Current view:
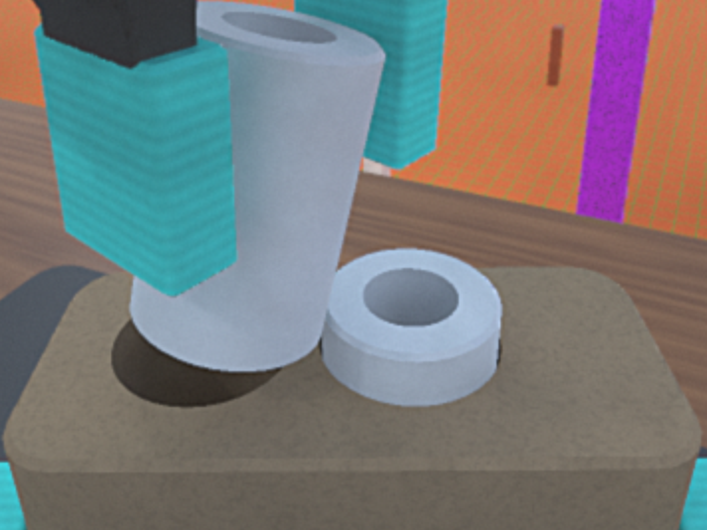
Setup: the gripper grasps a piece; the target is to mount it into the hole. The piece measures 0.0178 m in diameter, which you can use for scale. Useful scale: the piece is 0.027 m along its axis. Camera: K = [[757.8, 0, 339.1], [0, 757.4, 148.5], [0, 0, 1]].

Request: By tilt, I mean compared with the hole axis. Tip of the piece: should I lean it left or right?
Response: Right.
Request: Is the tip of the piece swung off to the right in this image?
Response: No.
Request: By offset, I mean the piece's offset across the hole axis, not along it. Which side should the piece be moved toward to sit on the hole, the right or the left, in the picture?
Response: left
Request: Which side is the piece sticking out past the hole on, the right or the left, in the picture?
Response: right
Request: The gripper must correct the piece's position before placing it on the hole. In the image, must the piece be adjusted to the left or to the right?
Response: To the left
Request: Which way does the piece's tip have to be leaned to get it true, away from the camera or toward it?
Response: Away
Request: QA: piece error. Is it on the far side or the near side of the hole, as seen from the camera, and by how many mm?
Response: Near side, 5 mm
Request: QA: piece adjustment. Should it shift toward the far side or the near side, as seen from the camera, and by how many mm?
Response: Far side, 5 mm
